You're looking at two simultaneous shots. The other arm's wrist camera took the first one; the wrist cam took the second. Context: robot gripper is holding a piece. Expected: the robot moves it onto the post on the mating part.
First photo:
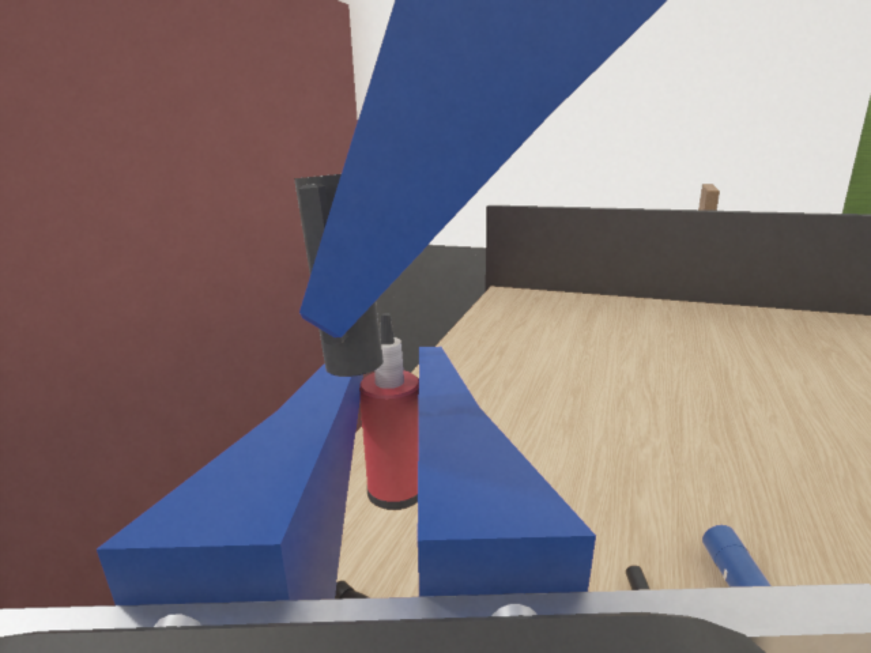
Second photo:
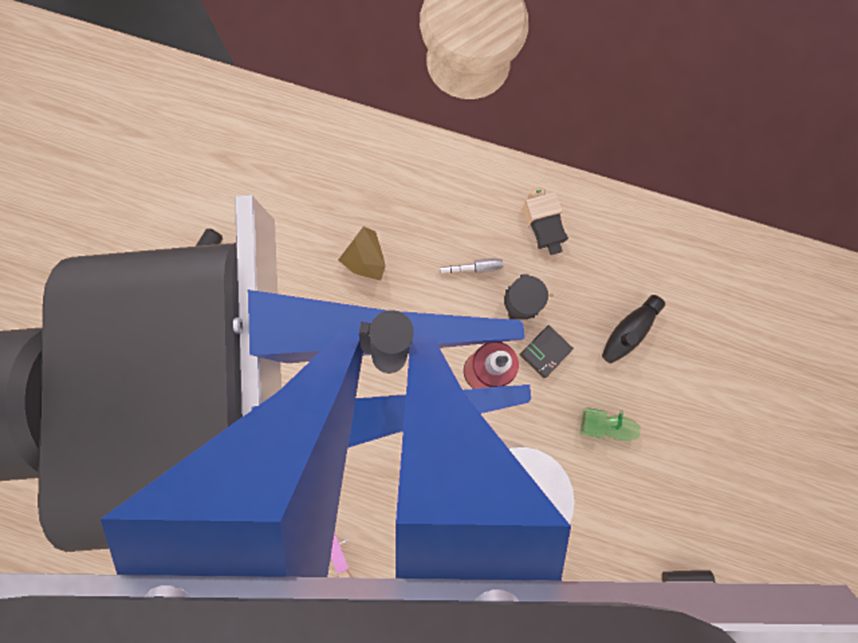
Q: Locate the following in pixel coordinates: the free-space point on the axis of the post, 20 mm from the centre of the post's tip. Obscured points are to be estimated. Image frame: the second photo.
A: [518, 351]
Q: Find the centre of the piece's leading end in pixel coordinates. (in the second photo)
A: [389, 356]
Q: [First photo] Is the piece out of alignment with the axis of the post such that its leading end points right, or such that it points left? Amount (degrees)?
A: Right, 3°
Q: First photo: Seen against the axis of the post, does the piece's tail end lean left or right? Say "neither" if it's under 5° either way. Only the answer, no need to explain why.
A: neither
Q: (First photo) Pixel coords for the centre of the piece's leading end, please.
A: [355, 366]
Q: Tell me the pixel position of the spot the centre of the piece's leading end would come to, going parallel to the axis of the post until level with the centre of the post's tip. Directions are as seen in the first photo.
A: [356, 378]
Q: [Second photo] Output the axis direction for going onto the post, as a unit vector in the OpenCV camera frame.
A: [-0.02, 0.16, 0.99]
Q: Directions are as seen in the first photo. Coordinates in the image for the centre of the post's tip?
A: [385, 314]
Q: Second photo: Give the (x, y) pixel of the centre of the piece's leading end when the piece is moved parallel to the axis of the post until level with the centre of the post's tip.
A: [389, 356]
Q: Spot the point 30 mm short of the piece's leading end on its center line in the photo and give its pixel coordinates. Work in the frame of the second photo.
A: [391, 333]
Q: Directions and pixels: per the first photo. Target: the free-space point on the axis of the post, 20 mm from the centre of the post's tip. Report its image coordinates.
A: [380, 227]
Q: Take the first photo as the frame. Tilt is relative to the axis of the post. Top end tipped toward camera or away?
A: away
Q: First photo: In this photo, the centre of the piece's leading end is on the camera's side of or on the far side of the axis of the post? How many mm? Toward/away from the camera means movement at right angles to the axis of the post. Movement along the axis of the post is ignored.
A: Camera's side, 32 mm
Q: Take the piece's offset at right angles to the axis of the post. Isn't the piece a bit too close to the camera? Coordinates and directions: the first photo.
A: Yes
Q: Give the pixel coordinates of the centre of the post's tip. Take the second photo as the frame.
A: [504, 359]
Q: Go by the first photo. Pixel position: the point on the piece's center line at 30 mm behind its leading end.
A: [328, 187]
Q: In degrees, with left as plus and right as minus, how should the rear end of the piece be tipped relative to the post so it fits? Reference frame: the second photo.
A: +4°
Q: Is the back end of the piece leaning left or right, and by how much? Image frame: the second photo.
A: Right, 4°
